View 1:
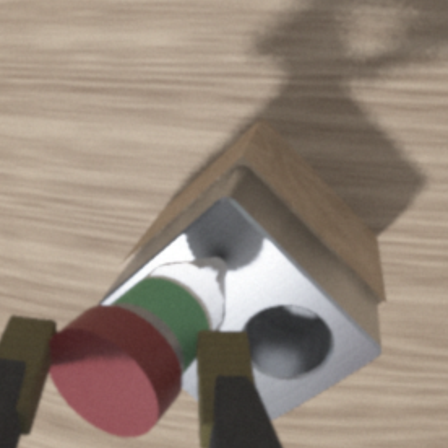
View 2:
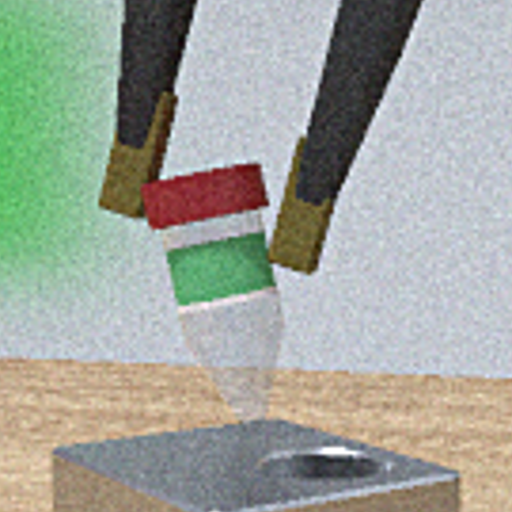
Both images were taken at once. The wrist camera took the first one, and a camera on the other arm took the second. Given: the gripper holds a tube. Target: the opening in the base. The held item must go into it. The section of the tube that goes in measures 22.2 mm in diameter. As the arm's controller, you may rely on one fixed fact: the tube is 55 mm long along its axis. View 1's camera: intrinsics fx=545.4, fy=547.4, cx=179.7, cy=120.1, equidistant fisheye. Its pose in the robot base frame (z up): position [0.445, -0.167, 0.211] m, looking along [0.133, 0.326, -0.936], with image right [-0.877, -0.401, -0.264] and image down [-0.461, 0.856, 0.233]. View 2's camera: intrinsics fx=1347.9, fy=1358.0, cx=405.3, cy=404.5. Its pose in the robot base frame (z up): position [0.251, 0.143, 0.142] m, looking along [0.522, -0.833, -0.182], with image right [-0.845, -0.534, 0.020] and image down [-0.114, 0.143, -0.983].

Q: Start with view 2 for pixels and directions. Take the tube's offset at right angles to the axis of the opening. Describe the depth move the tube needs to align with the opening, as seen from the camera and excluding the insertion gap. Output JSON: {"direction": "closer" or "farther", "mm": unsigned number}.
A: {"direction": "closer", "mm": 29}
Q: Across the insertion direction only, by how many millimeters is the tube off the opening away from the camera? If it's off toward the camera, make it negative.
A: +29 mm
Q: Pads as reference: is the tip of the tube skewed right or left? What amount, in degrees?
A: 28° right
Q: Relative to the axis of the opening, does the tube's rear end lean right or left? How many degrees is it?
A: 12° left
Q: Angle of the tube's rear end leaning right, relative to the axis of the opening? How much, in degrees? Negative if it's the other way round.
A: -12
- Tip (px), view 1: (217, 266)
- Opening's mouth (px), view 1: (286, 344)
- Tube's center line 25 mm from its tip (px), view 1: (173, 312)
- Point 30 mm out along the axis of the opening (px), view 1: (273, 414)
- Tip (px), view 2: (254, 421)
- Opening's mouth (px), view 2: (323, 463)
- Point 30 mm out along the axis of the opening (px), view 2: (324, 316)
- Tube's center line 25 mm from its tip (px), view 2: (230, 311)
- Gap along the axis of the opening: 3 mm
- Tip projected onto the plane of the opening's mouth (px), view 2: (254, 434)
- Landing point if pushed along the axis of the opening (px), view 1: (219, 261)
